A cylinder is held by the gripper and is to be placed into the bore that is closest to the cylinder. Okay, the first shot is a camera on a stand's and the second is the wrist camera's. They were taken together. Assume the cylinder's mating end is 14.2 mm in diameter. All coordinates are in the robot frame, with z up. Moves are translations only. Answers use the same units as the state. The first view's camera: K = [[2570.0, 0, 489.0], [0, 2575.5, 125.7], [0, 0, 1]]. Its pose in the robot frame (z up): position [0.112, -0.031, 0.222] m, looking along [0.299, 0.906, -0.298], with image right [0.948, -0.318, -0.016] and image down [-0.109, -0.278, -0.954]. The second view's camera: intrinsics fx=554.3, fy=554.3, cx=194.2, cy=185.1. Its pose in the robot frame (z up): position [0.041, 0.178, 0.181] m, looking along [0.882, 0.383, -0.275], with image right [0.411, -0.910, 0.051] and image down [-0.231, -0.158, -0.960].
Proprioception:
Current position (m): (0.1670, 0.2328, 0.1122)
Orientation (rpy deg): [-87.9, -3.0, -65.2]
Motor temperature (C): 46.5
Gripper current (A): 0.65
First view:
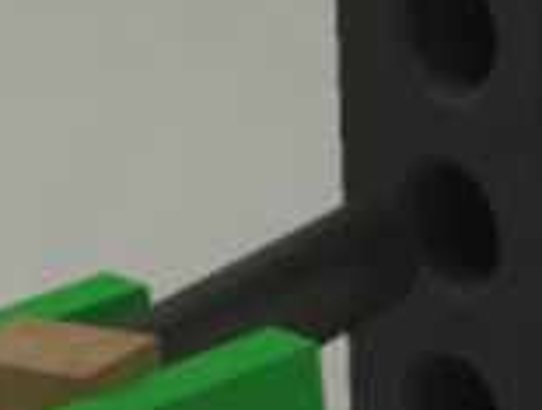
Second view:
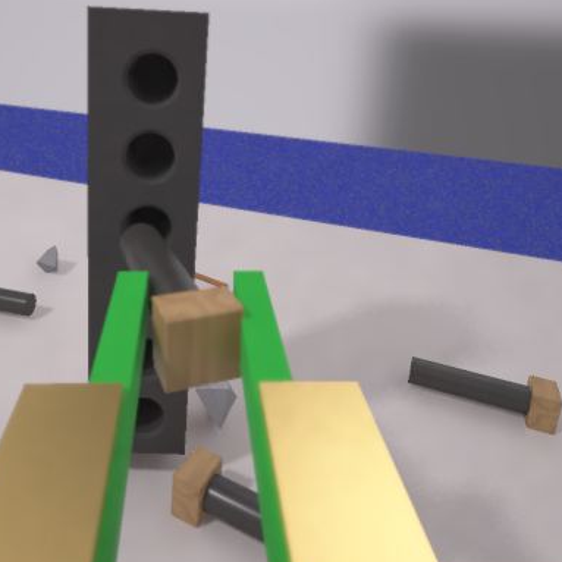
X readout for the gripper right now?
0.1670 m
